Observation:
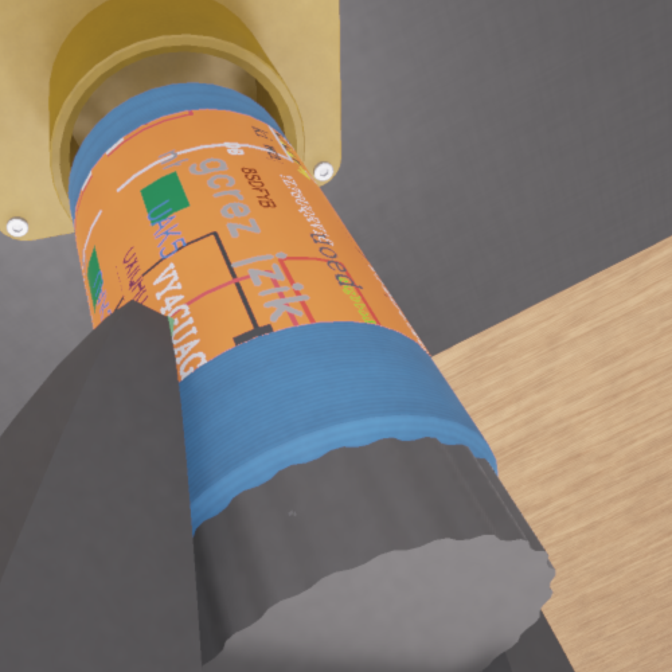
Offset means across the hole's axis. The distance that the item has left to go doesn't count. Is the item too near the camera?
Yes
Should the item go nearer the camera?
No
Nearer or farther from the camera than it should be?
nearer
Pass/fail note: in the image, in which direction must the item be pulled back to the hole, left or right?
Right
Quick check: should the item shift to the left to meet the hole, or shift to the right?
It should shift to the right.
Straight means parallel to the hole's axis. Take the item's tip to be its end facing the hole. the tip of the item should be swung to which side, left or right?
right
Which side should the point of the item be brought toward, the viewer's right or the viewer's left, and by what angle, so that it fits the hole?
The viewer's right, 3°
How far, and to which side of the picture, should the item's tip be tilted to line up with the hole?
3° to the right
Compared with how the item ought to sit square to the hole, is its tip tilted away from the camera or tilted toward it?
Toward it
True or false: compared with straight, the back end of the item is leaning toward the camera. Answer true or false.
false
